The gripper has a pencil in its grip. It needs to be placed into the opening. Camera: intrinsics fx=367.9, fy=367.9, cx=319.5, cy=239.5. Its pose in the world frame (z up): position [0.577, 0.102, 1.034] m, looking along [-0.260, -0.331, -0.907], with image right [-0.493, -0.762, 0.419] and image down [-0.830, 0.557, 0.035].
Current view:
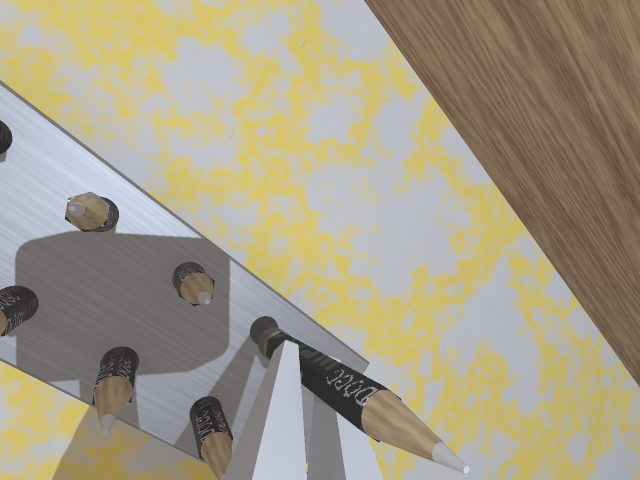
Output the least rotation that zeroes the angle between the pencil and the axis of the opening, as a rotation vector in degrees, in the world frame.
[-3, -3, 0]

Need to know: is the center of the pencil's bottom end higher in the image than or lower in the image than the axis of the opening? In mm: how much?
1.5 mm lower

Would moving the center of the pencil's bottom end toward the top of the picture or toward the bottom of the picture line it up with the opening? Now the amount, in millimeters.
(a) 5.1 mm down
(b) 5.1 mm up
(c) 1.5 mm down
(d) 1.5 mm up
d

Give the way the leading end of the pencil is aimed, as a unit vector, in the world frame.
[-0.05, 0.06, -1.00]

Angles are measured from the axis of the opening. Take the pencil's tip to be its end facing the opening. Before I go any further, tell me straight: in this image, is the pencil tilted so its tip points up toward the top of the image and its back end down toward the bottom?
No

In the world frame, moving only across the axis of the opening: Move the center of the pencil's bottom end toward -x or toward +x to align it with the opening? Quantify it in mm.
1.2 mm +x
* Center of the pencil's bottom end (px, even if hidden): (271, 342)
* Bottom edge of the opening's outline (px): (264, 345)
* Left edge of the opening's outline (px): (249, 332)
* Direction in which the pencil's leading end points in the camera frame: [-0.44, 0.04, 0.90]
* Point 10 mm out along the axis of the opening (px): (272, 338)
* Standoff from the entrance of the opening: 9.5 mm
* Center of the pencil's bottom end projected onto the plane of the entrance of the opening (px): (264, 334)
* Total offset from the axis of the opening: 1.5 mm
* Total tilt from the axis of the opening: 4°
